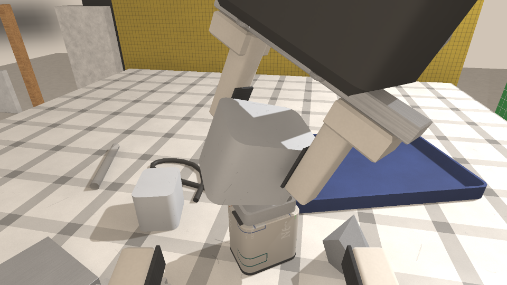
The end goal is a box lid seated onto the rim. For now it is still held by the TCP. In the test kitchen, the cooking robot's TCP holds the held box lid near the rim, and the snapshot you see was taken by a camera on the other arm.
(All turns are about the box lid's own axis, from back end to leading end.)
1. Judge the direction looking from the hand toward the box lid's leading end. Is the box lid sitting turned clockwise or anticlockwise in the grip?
clockwise
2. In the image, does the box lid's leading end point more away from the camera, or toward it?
away
